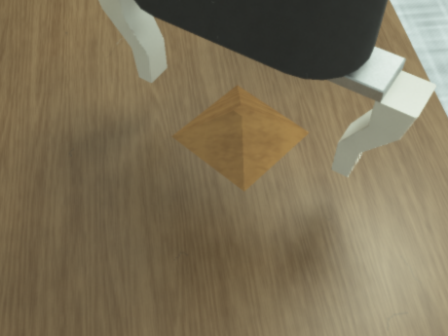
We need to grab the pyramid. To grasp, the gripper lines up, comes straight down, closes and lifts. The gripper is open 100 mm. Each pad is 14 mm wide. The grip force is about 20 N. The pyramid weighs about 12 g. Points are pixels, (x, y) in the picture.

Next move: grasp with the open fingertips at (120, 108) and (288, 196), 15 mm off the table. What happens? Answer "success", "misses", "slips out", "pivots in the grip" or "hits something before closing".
misses
